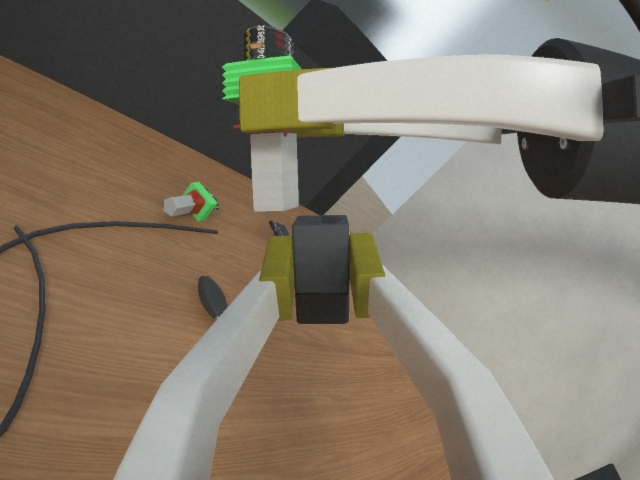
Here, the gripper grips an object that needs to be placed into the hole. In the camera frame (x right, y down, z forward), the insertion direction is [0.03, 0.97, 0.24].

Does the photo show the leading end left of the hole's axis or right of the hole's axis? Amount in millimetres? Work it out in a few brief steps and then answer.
Leading end at (274, 208), hole at (321, 219)
Gap along the axis ≈ 5.6 mm
Pushed straight in, it lands at (274, 222)
Its miss has a component of 46.2 px left
Scale that way ≈ 2.55 px/mm
Offset = 46.2 / 2.55 = 18.1 mm
Answer: Left, 18.1 mm
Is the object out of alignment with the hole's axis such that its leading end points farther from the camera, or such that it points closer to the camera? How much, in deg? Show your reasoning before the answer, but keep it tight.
If it were straight, the object would be seen about 82° from end-on
It's seen about 82° from end-on
Its back end leans 82 - 82 = 0°
Answer: 0 degrees
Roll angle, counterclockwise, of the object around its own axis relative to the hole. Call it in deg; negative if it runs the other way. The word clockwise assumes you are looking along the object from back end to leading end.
-6
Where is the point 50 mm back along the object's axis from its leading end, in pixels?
(269, 79)
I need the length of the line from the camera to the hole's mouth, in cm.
13.8 cm
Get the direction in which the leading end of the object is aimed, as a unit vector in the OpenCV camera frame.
[0.03, 0.97, 0.24]
